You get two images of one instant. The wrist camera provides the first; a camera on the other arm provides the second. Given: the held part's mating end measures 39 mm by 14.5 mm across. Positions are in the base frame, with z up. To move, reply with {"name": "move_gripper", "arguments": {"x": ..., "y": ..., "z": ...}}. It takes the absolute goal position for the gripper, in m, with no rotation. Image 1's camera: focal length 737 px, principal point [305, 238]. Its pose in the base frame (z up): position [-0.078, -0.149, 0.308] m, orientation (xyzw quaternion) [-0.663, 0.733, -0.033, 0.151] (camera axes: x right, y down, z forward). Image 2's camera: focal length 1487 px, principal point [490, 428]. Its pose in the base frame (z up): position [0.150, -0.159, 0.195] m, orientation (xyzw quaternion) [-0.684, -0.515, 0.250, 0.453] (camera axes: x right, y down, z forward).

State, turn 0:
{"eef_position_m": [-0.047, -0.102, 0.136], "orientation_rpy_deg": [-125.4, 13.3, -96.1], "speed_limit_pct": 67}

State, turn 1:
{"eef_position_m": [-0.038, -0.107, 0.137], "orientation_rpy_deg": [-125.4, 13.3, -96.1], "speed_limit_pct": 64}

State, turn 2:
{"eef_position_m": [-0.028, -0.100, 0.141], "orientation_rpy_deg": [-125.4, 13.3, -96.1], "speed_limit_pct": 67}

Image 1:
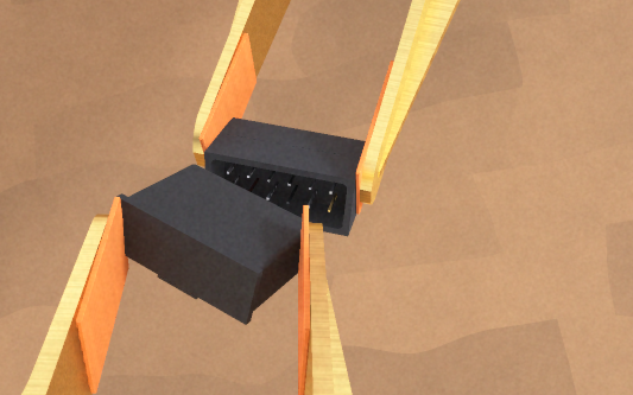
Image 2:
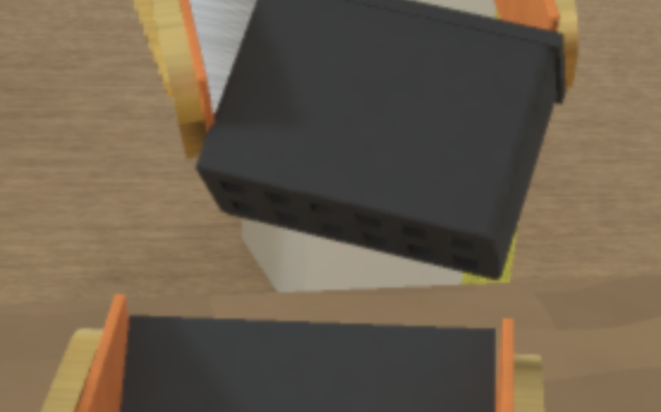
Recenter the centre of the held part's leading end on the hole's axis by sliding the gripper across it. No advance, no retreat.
{"name": "move_gripper", "arguments": {"x": -0.030, "y": -0.103, "z": 0.139}}
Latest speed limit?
67%
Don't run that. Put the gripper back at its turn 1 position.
{"name": "move_gripper", "arguments": {"x": -0.038, "y": -0.107, "z": 0.137}}
